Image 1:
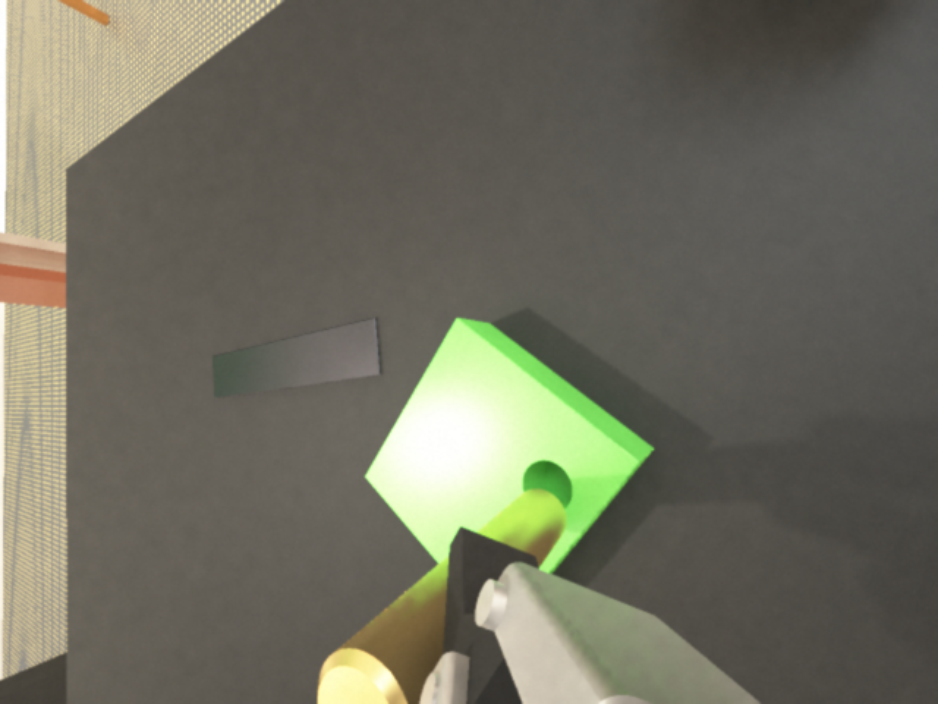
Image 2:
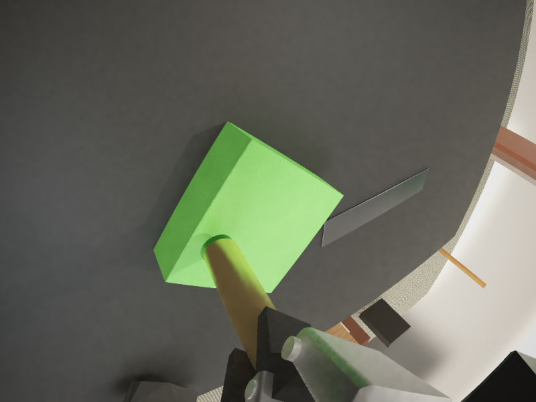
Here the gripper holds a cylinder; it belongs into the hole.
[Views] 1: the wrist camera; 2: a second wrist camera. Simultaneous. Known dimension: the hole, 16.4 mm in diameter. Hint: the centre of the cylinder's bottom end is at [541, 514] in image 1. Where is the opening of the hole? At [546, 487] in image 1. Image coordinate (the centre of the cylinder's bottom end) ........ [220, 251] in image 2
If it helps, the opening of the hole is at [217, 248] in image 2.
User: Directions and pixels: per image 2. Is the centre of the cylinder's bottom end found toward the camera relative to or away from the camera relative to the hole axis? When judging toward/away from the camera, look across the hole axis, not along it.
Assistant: Toward
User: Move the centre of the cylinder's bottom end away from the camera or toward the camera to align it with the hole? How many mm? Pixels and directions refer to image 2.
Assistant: Away, 6.1 mm
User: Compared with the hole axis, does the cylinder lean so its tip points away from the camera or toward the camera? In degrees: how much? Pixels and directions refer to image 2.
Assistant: Away, 3°
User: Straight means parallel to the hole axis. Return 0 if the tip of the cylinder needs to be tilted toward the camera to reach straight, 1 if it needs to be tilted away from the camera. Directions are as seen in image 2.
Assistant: 0
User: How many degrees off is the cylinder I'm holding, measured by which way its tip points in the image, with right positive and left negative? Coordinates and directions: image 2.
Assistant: 4°
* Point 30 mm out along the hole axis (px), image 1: [501, 515]
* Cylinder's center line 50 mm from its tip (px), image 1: [461, 602]
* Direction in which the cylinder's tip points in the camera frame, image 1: [0.45, -0.01, 0.89]
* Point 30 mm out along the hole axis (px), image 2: [247, 296]
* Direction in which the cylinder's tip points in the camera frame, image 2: [-0.43, -0.51, 0.74]
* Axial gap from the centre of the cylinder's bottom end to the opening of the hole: 7.6 mm
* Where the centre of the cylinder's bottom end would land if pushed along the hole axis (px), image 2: [213, 240]
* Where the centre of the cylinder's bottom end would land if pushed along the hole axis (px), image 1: [550, 507]
